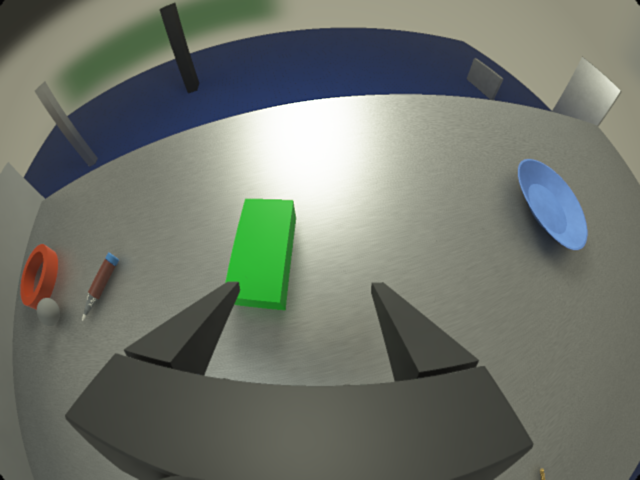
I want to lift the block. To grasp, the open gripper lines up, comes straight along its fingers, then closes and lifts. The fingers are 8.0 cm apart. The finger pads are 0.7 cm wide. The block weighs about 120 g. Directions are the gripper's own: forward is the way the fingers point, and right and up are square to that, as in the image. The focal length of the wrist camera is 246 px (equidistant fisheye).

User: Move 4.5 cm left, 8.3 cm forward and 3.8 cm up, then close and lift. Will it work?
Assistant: No.

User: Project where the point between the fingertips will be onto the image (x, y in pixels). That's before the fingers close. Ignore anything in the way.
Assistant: (259, 202)

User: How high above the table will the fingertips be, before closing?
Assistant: 3.9 cm

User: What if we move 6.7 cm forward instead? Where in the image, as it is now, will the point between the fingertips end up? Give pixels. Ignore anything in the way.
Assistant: (309, 249)

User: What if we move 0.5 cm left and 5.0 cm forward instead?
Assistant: (302, 256)

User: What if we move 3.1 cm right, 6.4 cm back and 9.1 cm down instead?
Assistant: (354, 455)

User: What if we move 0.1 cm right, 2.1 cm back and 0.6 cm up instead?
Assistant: (304, 296)
